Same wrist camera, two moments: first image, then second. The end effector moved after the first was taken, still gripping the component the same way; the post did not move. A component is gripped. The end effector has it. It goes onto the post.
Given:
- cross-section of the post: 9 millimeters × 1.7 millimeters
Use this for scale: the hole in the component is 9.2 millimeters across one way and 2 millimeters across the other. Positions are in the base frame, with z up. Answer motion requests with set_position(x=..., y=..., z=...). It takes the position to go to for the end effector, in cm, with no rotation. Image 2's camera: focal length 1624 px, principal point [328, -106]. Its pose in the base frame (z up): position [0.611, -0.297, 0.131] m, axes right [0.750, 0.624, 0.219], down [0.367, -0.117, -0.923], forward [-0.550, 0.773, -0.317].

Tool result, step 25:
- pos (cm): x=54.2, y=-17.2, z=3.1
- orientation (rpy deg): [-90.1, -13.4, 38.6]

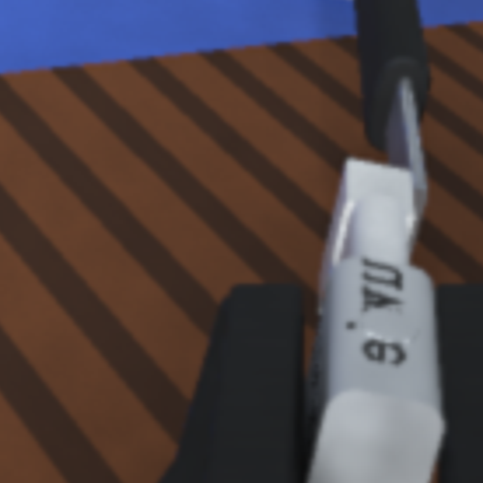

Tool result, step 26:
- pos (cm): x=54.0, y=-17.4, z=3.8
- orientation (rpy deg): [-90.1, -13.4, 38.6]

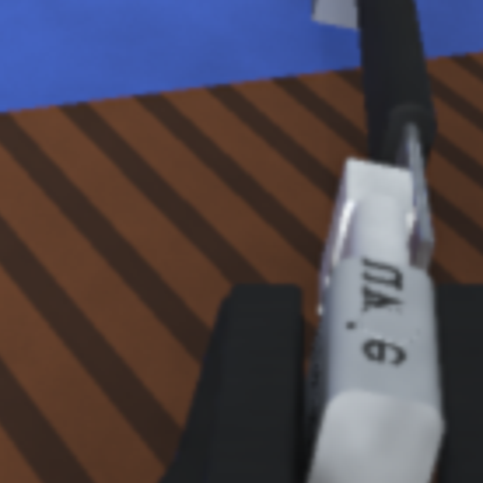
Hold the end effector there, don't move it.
set_position(x=54.0, y=-17.4, z=3.8)
